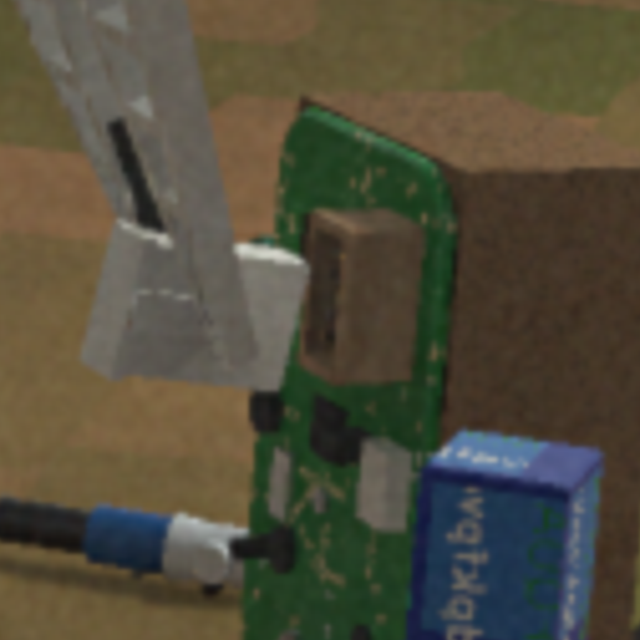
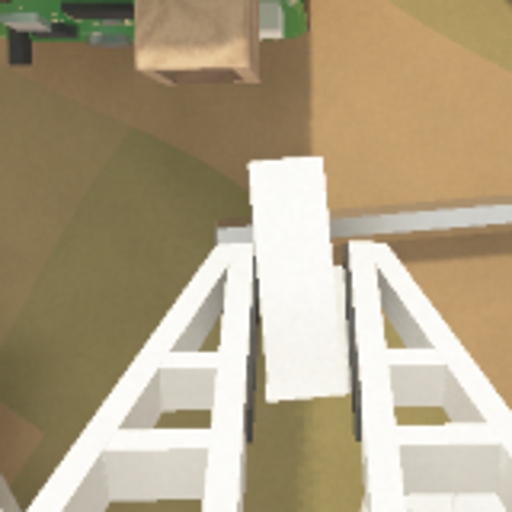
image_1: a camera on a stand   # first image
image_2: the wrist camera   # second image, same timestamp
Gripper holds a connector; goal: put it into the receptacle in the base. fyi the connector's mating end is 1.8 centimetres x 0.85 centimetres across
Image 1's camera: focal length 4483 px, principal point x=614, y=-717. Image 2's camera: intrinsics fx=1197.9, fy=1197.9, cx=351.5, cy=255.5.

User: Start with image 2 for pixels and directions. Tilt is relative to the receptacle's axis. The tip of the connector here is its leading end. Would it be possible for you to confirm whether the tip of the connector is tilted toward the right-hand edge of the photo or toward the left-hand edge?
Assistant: It is tilted toward the left-hand edge.
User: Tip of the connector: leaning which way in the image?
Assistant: Left
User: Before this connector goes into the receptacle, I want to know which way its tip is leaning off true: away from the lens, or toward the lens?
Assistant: Away from the lens
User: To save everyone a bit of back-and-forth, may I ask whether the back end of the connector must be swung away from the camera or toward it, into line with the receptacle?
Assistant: Away
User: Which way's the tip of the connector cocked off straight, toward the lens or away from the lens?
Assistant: Away
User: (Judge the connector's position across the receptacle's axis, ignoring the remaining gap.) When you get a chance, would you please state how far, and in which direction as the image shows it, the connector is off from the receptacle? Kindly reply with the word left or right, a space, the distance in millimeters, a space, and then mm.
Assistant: right 10 mm
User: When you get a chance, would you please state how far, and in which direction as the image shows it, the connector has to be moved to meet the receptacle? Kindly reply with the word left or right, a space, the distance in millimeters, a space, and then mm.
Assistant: left 10 mm
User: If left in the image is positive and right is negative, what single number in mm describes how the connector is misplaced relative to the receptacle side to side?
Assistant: -10 mm
